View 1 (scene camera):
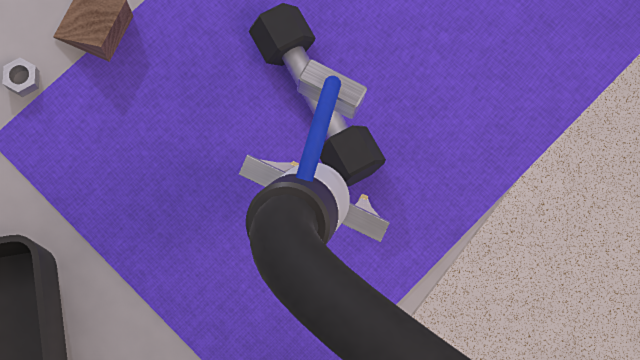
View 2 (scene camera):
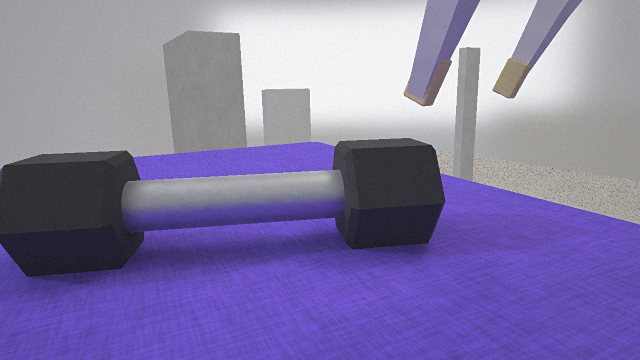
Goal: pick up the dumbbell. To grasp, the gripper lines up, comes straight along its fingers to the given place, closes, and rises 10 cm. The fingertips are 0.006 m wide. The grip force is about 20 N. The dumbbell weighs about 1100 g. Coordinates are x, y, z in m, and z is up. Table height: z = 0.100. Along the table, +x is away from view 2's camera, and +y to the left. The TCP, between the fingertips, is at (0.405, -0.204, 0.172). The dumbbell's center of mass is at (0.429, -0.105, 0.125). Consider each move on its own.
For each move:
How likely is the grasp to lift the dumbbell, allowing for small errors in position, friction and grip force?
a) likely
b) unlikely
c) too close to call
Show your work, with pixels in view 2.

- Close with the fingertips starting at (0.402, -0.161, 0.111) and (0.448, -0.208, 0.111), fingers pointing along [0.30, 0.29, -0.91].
Open fingertips: (359, 244) and (437, 210)
Their height above the table: 0.011 m
Way in: clear.
The fingers overlap it by 0.030 m from their tips.
They meet a corner or a slope.
That's too steep for friction to hold.
Answer: b

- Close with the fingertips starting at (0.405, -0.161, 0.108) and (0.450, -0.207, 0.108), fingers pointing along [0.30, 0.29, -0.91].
Open fingertips: (358, 249) and (435, 214)
Their height above the table: 0.008 m
Way in: clear.
The fingers overlap it by 0.034 m from their tips.
They meet a corner or a slope.
That's too steep for friction to hold.
Answer: b

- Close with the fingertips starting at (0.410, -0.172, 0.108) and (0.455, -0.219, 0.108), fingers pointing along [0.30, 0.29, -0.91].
Open fingertips: (383, 242) and (454, 210)
Their height above the table: 0.008 m
Way in: clear.
The fingers overlap it by 0.029 m from their tips.
They meet a corner or a slope.
That's too steep for friction to hold.
Answer: b

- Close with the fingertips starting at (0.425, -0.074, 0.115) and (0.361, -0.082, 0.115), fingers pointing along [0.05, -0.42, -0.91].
Open fingertips: (175, 223) and (128, 289)
Their height above the table: 0.015 m
Way in: a finger hits the dumbbell at (124, 159).
Answer: b
